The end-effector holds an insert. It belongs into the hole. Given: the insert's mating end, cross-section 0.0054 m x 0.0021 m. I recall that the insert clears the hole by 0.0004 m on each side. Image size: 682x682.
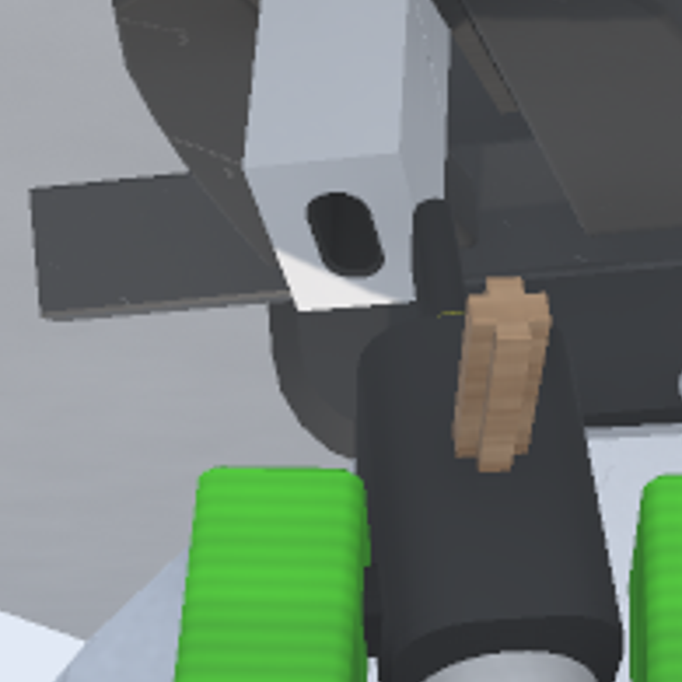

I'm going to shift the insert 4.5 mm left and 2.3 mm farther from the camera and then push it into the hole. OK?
Not yet. Swing the insert's back end 8° left, pivoting on its leading end. Roll it 14° counterclockwise, as seen from its back end. Then make that move, and guide it straight in.
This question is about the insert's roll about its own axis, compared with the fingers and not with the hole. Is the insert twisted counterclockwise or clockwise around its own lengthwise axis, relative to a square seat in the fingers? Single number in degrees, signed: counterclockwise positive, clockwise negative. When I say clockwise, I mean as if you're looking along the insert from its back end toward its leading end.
-5
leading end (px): (430, 233)
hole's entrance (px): (345, 236)
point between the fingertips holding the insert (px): (502, 529)
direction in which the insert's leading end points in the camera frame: [-0.13, -0.87, 0.47]
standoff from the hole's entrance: 1.4 mm
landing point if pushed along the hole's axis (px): (431, 213)
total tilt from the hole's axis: 8°
